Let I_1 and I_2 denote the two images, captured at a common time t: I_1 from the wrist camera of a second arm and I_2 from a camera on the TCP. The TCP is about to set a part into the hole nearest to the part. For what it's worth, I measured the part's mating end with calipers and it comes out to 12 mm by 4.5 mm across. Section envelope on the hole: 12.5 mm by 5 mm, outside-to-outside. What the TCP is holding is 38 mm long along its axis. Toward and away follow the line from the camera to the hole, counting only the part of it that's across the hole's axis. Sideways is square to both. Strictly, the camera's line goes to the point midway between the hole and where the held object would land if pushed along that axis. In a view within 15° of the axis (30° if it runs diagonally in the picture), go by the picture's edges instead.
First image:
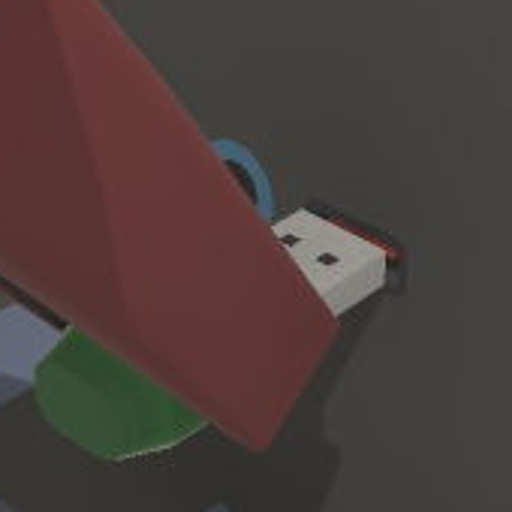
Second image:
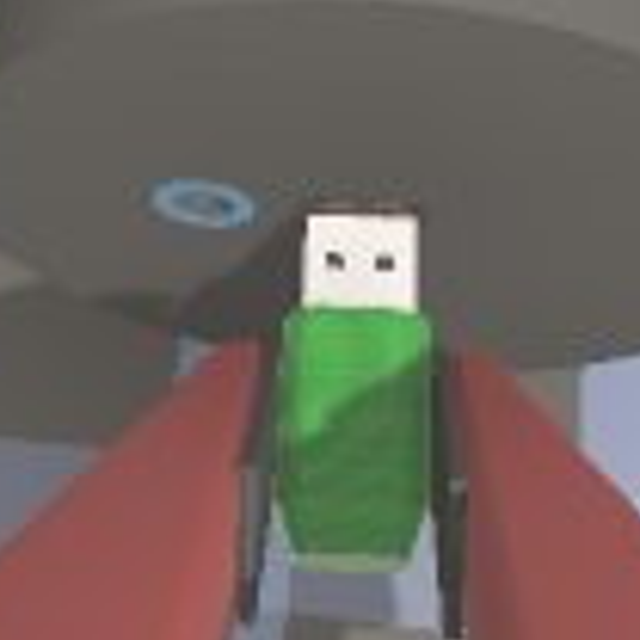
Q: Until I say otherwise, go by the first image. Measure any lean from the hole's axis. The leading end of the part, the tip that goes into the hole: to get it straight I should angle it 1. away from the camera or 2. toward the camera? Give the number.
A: 2

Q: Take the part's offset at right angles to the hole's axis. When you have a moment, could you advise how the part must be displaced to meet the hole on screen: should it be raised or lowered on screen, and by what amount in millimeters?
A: Lowered, 0.8 mm

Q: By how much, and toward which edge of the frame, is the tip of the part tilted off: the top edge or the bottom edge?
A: 2° toward the top edge
